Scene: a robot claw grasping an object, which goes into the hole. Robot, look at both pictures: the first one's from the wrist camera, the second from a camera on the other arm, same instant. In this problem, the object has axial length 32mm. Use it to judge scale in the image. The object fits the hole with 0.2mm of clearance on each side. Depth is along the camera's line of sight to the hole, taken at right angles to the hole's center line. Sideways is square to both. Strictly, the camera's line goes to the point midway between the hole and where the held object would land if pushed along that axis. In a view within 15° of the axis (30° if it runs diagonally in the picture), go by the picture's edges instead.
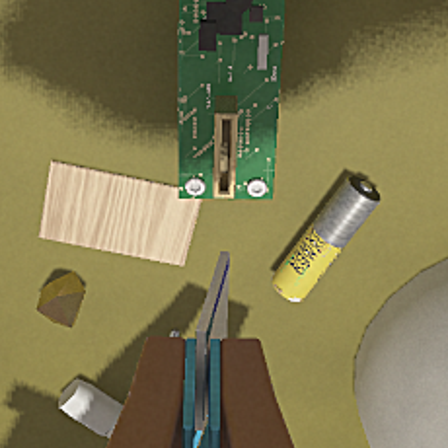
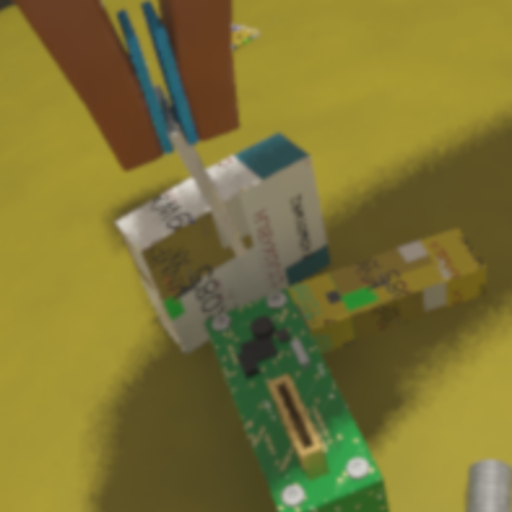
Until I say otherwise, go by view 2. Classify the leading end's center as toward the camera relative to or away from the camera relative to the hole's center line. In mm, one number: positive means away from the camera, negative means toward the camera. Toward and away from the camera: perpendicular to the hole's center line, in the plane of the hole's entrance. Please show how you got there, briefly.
View 2: leading end at (229, 226), hole at (293, 413)
View 1: leading end at (223, 297), hole at (225, 157)
Let g be the gap along the axis, d the offset away from view 2's camera, and s the offset to the right in view 2
s ≈ -1.1 mm
In view 2 it looks 42.5 mm out along the axis: 0.59 g + 0.81 d = 42.5
In view 1 it looks 31.8 mm out along the axis: 0.46 g - 0.88 d + 0.11 s = 31.8
Solving: g = 70.9 mm, d = 0.8 mm
=> +0.8
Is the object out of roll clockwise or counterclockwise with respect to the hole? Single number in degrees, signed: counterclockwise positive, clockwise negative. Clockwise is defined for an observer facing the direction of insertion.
0
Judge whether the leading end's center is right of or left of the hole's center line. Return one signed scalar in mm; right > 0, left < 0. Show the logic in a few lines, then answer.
Leading end at (229, 226), hole at (293, 413)
Gap along the axis ≈ 70.7 mm
Pushed straight in, it lands at (289, 412)
Its miss has a component of 4.1 px left
Scale that way ≈ 3.55 px/mm
Offset = 4.1 / 3.55 = 1.2 mm
=> -1.2
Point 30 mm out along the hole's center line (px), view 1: (226, 209)
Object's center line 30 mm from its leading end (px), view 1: (201, 376)
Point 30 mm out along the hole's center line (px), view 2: (272, 346)
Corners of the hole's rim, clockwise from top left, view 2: (276, 384), (284, 380), (313, 444), (304, 448)
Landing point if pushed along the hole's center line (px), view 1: (221, 154)
